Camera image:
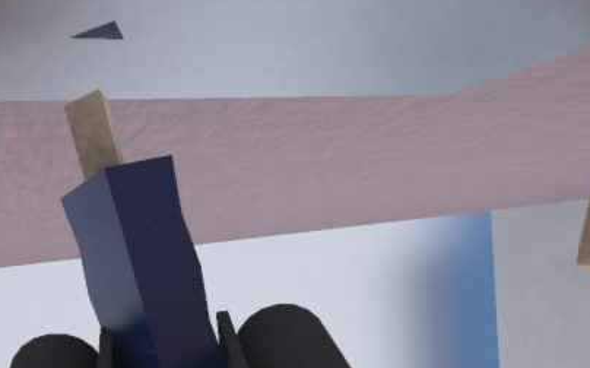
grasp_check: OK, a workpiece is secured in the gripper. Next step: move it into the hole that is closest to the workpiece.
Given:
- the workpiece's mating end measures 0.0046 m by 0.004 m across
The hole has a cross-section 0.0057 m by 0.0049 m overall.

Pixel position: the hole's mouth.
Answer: (102, 32)
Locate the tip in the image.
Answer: (90, 97)
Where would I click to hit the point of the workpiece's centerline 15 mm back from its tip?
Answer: (133, 254)
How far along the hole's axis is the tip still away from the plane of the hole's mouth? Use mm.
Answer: 5.3 mm
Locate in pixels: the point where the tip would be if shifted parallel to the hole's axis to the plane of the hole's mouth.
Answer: (81, 37)
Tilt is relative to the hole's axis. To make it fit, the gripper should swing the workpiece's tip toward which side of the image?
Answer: Right
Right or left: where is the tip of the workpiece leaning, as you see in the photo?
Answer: left
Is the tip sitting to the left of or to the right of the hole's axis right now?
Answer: left
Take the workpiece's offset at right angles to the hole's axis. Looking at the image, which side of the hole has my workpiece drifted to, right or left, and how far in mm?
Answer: Left, 1.9 mm
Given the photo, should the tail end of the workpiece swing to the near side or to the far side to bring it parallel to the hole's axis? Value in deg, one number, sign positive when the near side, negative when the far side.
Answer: 0.0
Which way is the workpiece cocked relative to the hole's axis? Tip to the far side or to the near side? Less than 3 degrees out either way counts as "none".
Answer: none
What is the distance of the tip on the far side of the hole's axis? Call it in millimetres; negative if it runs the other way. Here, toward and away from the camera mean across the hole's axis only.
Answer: +0.6
